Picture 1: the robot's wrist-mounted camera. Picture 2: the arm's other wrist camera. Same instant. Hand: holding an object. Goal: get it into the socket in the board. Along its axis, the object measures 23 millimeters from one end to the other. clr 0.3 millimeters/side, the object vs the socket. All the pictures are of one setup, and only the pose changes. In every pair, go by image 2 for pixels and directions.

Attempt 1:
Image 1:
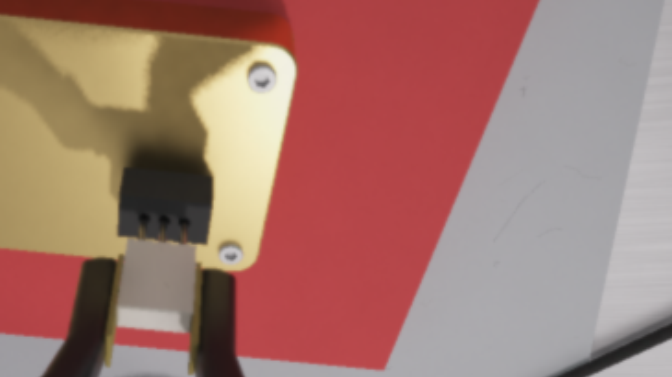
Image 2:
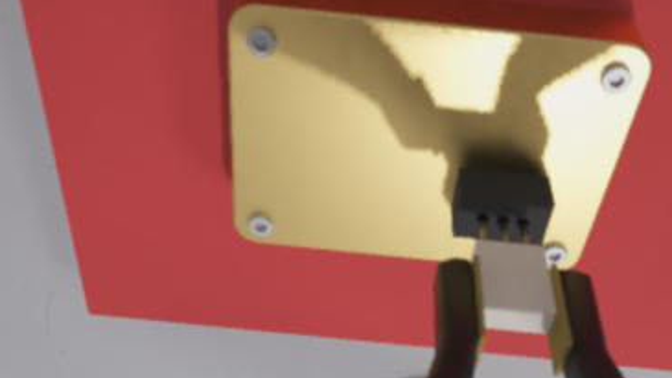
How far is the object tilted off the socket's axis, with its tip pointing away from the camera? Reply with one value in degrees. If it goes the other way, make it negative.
0.0
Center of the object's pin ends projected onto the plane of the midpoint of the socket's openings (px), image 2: (502, 221)

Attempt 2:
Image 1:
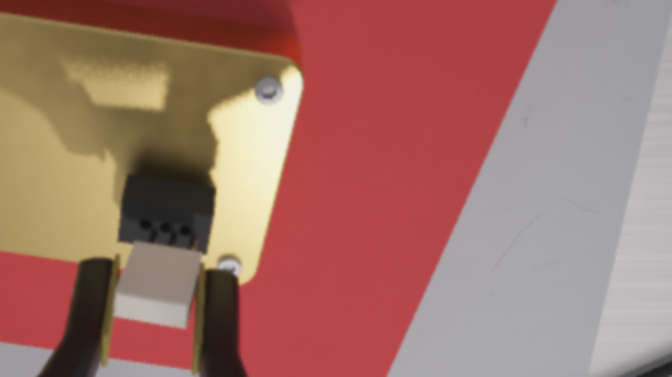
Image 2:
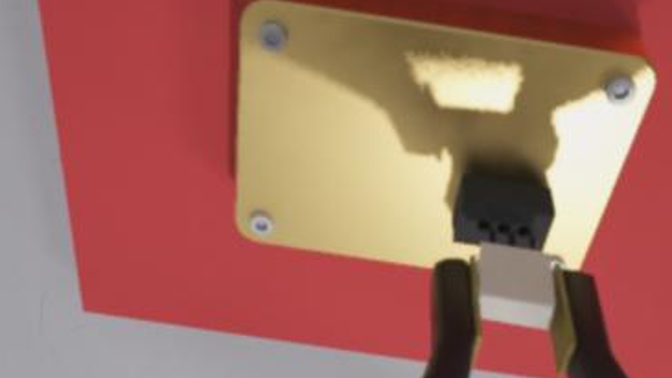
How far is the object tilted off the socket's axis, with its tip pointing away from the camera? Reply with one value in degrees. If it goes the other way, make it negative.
8.3
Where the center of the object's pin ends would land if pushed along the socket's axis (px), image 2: (511, 235)
